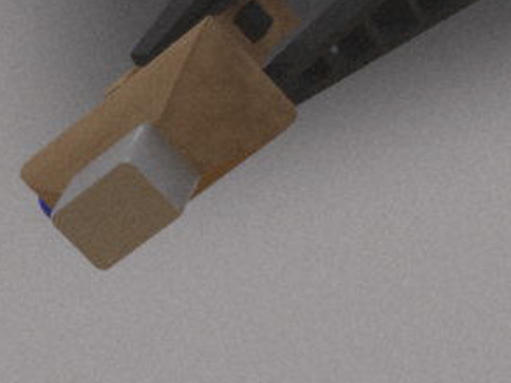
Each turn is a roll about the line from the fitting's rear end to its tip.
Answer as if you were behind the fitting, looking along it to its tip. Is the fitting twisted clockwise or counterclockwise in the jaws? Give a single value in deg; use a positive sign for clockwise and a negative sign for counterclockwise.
15.1
